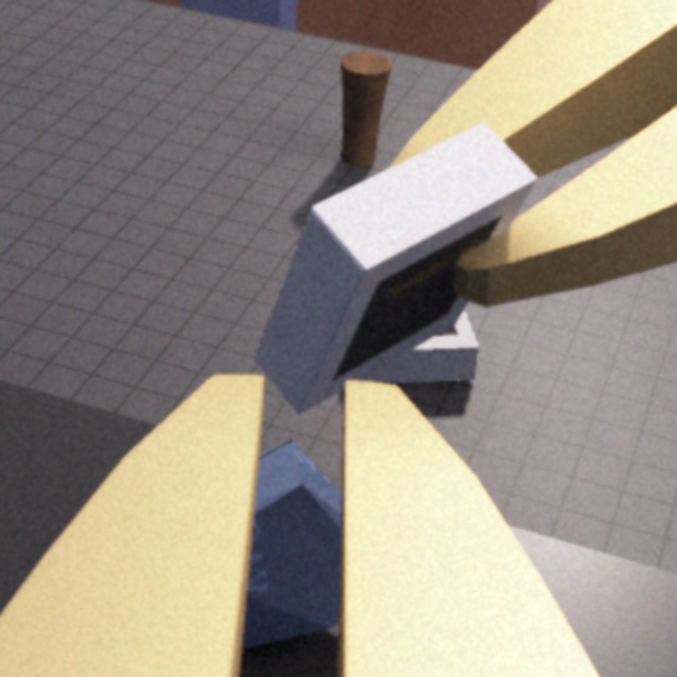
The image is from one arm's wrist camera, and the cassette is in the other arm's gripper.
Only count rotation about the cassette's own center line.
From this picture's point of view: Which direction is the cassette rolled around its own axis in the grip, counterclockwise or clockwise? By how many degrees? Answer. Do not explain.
Clockwise, 22°
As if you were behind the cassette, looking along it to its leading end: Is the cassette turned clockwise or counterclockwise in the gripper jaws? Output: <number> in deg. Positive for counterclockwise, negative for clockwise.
22
